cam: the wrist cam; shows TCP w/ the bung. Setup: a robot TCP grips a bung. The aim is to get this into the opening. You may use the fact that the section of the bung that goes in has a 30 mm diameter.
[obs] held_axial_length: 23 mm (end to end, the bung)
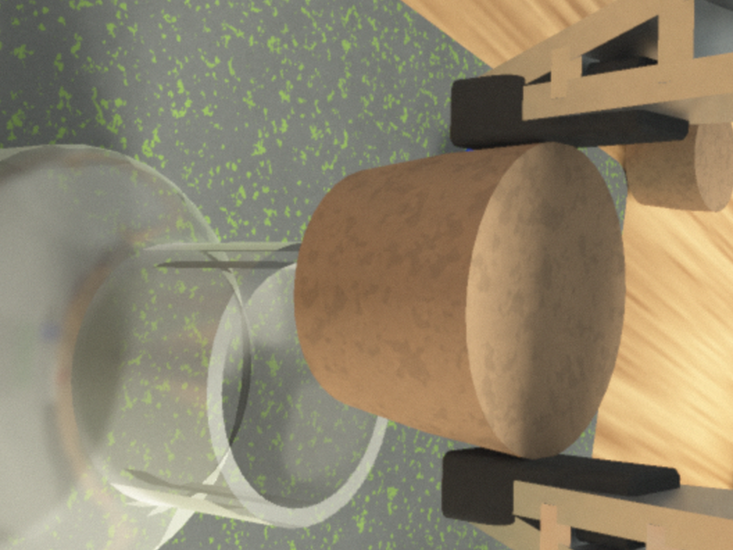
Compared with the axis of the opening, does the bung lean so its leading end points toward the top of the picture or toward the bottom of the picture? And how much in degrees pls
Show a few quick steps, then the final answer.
Leading end at (371, 288)
20 mm back along its center line: (528, 299)
If it were straight, that would be at (528, 292)
The difference has a component of 7.5 px toward the bottom of the picture
At about 9.86 px/mm, that's 7.5 / 9.86 = 0.8 mm
Its rear end leans asin(0.8 / 20) = 2° that way, so its leading end points toward the top of the picture
Answer: 2° up

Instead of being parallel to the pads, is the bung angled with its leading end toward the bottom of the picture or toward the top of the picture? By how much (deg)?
2° up

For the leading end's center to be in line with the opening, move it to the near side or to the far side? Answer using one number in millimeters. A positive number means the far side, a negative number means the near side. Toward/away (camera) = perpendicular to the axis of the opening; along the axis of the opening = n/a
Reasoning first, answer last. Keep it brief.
Leading end at (371, 288), opening at (308, 384)
Gap along the axis ≈ 15.4 mm
Pushed straight in, it lands at (269, 286)
Its miss has a component of 44.3 px to the near side
Scale that way ≈ 5.41 px/mm
Offset = 44.3 / 5.41 = 8.2 mm
Answer: 8.2
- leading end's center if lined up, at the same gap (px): (409, 393)
